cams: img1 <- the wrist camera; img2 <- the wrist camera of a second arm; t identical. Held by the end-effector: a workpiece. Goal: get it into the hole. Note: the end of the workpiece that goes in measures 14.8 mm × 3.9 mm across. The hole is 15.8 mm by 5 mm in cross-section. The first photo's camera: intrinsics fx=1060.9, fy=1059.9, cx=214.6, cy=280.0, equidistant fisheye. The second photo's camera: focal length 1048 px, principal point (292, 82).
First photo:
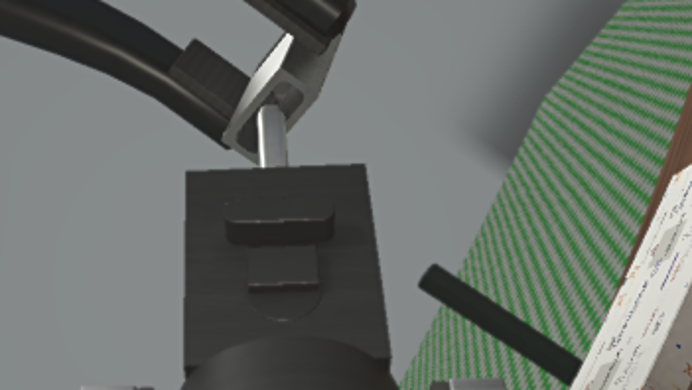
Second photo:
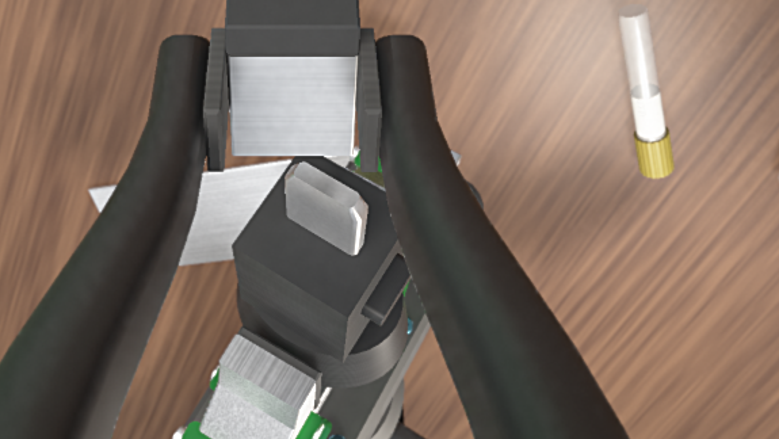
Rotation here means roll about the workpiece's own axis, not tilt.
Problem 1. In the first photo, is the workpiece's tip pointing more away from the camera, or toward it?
away
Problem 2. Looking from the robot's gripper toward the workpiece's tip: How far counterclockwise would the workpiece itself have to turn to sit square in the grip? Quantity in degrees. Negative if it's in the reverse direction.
-2
